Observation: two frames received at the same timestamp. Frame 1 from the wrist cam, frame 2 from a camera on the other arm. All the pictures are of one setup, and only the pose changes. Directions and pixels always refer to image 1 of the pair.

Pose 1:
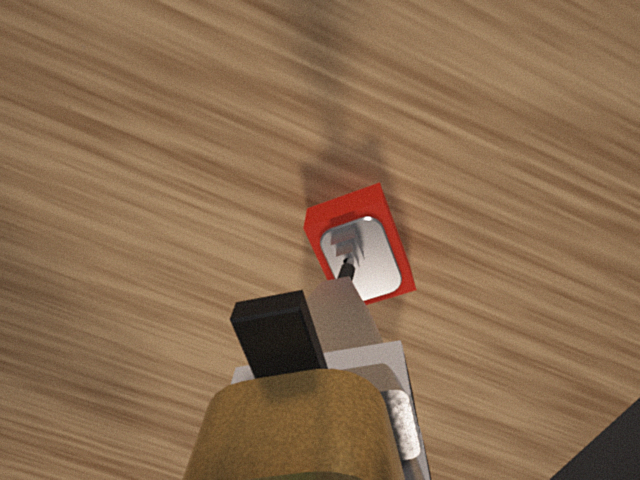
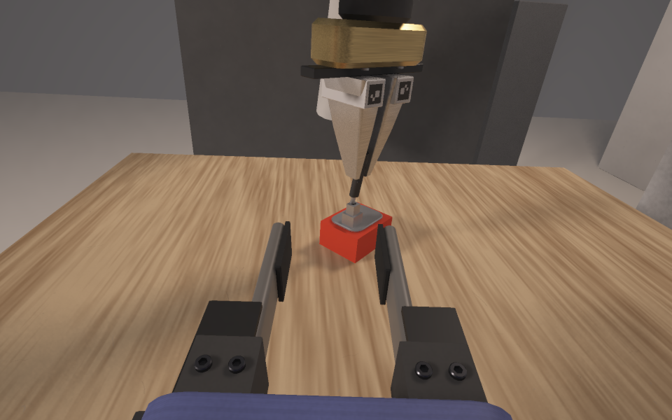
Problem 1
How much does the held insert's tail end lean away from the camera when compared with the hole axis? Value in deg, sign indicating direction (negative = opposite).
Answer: 0

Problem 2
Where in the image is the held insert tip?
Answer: x=350, y=262

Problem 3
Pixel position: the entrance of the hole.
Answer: x=347, y=262

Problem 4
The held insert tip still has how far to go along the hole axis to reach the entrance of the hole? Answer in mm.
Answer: 0 mm

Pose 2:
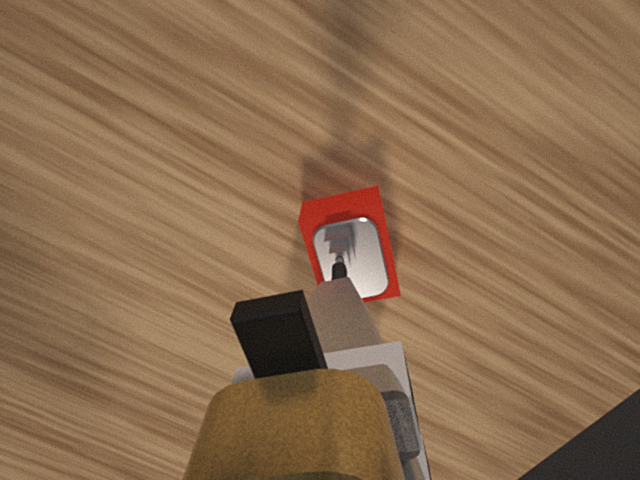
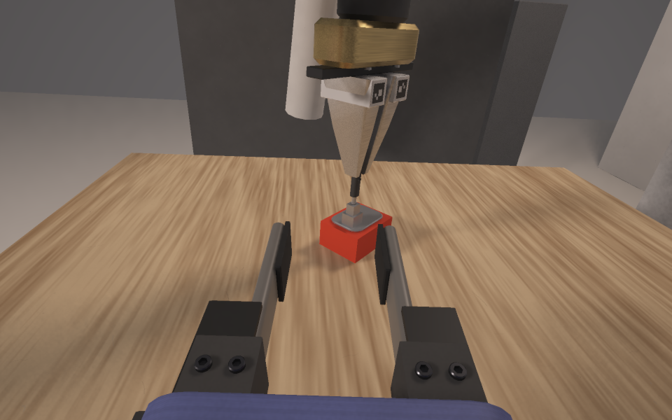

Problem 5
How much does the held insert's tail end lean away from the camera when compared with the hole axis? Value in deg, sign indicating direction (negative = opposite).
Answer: 0

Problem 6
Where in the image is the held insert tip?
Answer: x=339, y=261

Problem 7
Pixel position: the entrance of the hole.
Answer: x=339, y=261

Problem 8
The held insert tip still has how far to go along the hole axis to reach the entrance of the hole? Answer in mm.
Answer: 0 mm

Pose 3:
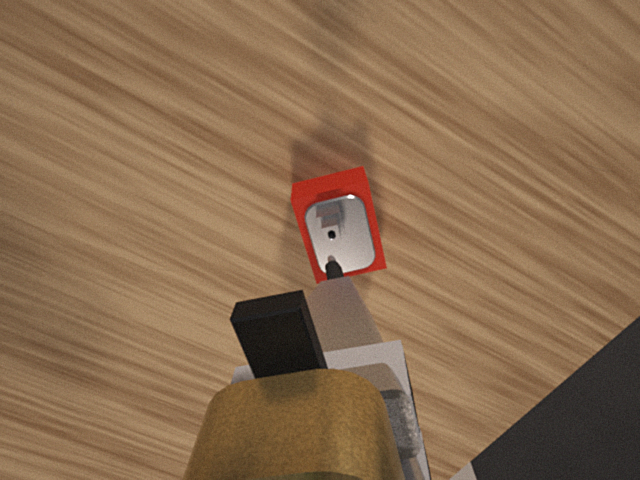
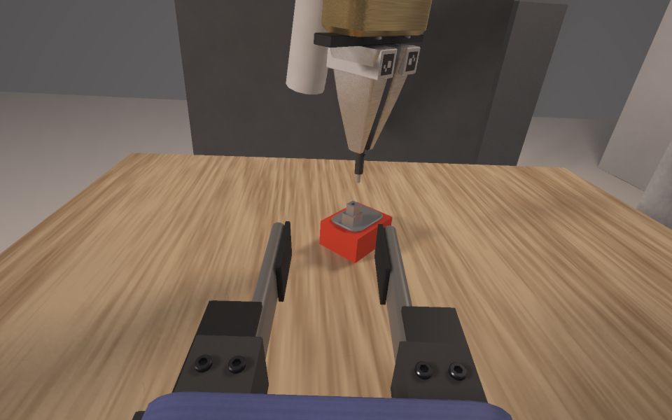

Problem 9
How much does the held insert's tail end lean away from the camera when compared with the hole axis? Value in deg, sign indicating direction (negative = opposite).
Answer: +1

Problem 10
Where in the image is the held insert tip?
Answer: x=331, y=259

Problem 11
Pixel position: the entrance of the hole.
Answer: x=331, y=234

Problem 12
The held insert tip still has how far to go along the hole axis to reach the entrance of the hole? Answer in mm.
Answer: 19 mm

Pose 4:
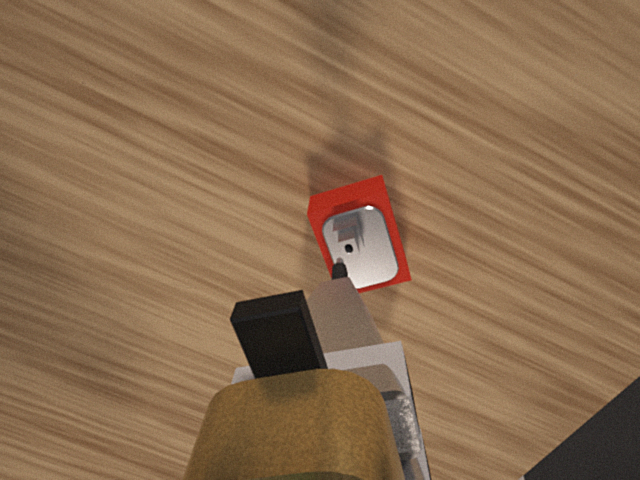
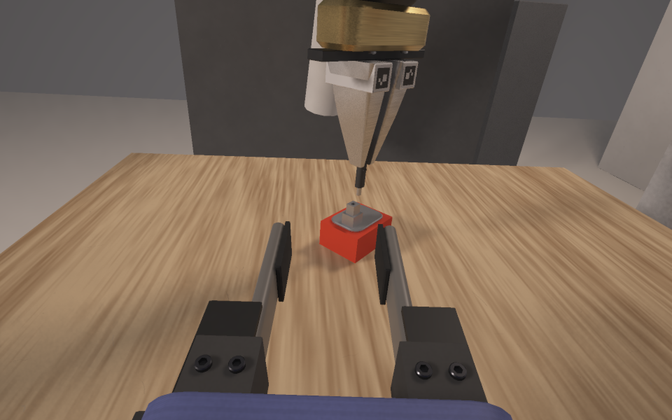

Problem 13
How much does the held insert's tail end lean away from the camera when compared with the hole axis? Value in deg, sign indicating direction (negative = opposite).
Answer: 0

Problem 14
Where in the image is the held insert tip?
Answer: x=340, y=261

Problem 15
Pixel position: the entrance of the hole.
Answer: x=348, y=248

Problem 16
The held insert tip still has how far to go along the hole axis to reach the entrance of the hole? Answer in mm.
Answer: 10 mm

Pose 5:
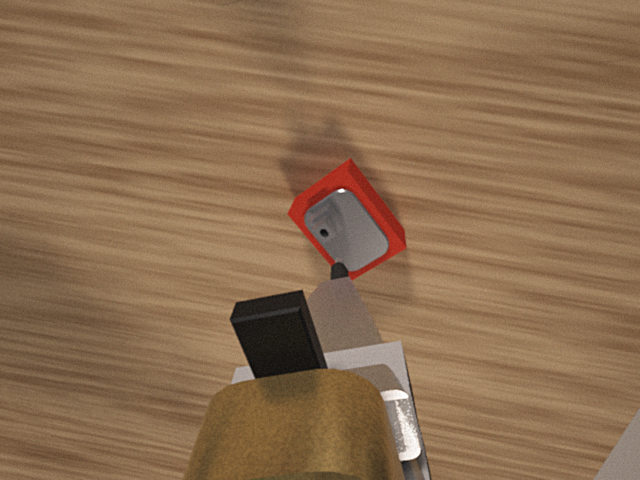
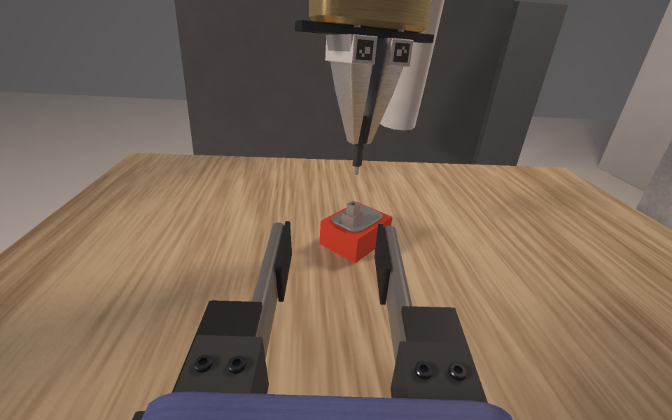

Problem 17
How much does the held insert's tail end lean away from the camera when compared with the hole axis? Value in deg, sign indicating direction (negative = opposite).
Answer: 0

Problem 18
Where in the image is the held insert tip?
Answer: x=339, y=261

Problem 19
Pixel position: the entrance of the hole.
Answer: x=324, y=233

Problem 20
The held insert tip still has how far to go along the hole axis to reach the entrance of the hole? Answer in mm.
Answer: 22 mm
